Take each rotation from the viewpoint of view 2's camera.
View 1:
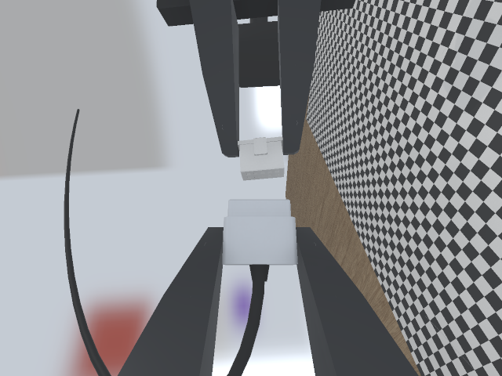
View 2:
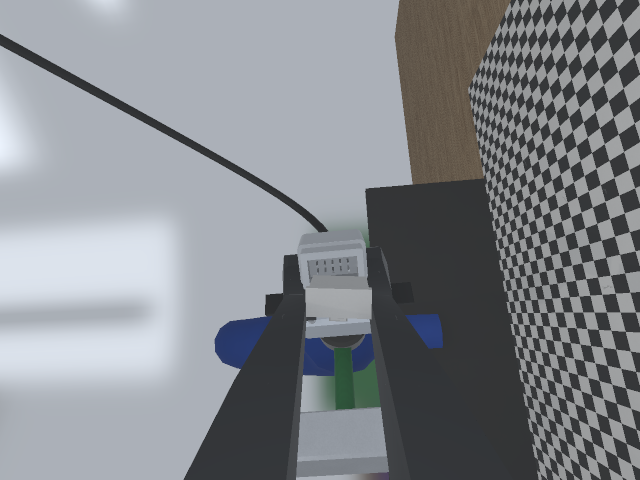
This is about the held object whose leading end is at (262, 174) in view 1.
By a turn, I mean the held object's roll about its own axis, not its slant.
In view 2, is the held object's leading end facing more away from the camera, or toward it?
away

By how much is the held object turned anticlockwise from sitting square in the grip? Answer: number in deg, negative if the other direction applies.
0
